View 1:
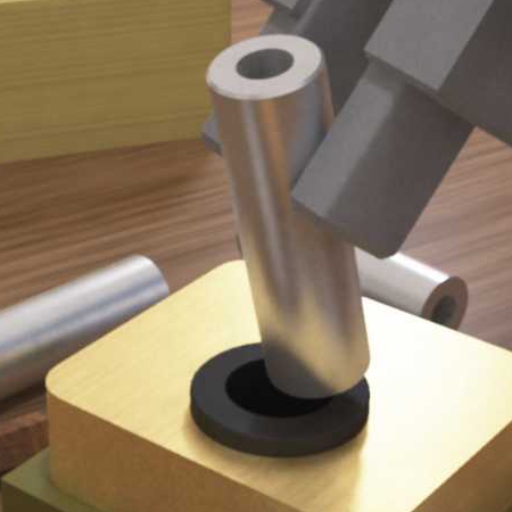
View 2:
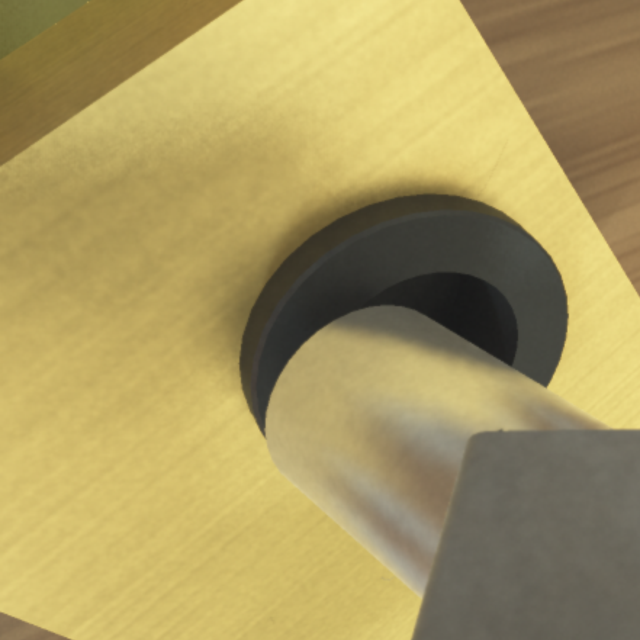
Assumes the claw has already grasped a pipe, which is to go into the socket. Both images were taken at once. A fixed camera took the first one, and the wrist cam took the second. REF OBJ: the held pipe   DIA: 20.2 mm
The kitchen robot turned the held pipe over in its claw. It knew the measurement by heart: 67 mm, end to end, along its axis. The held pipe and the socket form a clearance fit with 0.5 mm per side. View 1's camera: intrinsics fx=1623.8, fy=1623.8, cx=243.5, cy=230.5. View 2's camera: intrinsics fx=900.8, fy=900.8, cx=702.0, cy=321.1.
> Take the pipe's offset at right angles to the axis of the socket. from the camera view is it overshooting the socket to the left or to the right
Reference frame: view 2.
to the left
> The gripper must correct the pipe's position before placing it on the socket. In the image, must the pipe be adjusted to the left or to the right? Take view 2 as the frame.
To the right
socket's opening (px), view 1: x=280, y=386
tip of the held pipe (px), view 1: x=318, y=362
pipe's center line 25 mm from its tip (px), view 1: x=300, y=259
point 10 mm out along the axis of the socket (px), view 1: x=281, y=342
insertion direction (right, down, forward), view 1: [-0.01, 0.89, 0.46]
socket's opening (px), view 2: x=427, y=360
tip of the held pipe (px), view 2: x=366, y=401
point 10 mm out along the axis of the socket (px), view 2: x=467, y=412
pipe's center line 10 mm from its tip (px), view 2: x=426, y=444
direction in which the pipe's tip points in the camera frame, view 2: [-0.76, -0.36, 0.54]
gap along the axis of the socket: 3.9 mm
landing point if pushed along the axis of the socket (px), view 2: x=353, y=380
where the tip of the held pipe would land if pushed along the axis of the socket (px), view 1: x=318, y=379
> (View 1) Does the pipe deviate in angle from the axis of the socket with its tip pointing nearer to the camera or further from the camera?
further
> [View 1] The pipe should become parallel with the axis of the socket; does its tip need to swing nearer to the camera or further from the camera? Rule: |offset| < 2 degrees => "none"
nearer
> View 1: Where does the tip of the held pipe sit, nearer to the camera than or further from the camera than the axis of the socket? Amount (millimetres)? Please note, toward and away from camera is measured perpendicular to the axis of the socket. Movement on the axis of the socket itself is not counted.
3.0 mm further
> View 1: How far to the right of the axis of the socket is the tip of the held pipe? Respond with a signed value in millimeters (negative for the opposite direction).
7.2
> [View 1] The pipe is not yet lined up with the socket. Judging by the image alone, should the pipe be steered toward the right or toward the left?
Toward the left
